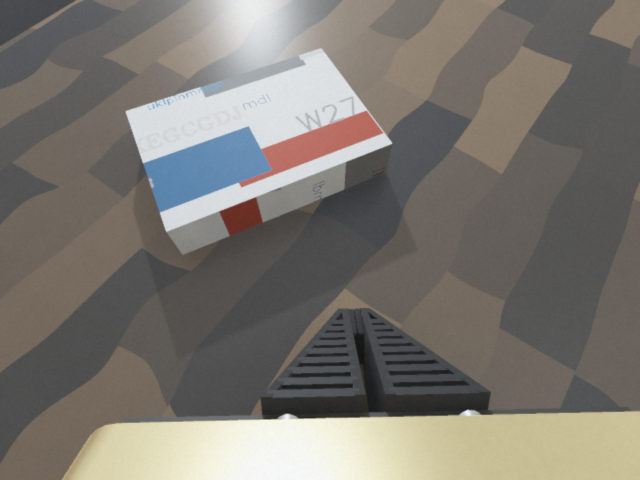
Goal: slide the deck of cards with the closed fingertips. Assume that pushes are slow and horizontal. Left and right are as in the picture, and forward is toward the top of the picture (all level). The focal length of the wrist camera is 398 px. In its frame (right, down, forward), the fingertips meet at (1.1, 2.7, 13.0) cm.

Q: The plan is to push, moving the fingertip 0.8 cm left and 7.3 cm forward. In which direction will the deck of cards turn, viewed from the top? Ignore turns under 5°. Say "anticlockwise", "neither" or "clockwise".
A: anticlockwise
